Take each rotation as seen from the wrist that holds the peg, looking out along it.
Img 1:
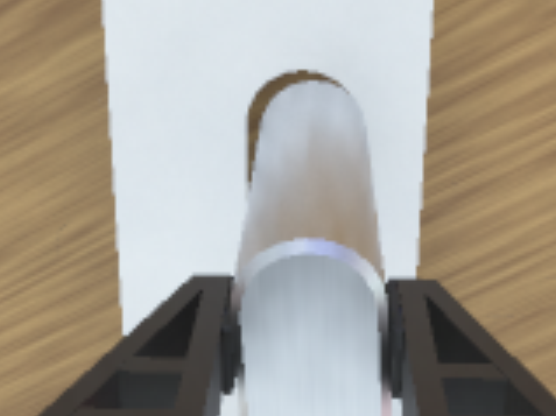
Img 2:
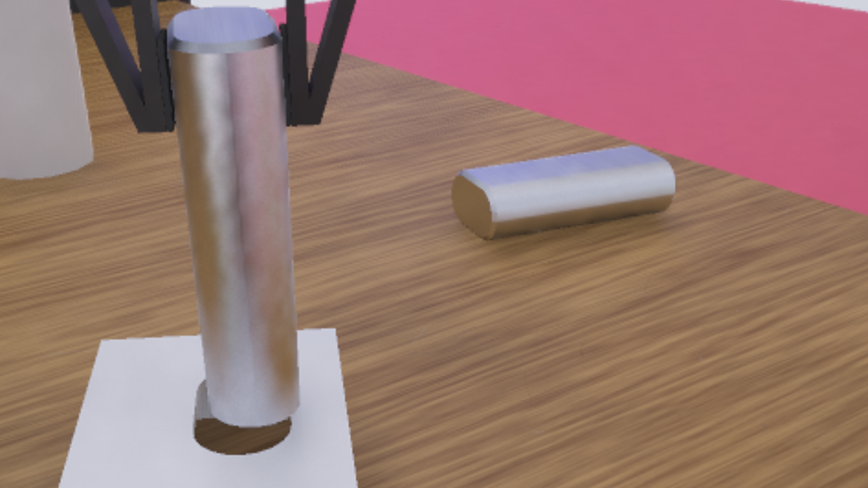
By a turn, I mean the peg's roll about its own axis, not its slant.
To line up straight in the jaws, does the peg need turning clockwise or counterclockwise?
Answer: Clockwise
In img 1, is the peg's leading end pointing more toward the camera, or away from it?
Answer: Away
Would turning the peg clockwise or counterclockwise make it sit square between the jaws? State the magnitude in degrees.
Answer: Clockwise, 4 degrees
